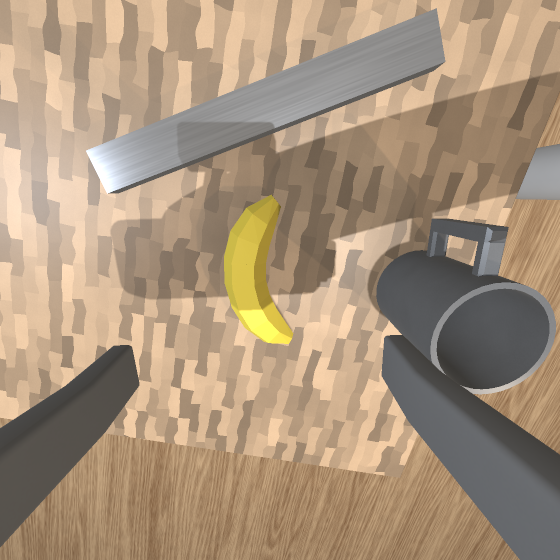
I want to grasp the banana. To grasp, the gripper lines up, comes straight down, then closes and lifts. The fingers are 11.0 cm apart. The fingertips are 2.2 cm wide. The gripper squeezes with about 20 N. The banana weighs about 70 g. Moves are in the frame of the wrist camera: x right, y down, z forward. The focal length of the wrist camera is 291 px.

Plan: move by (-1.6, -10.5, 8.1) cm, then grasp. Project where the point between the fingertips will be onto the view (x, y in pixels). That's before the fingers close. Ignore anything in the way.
(244, 184)

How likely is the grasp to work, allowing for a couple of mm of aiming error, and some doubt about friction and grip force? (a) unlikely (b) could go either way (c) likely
a

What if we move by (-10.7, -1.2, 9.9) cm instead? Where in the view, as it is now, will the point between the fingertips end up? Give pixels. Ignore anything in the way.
(131, 310)

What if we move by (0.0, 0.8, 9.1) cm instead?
(267, 338)
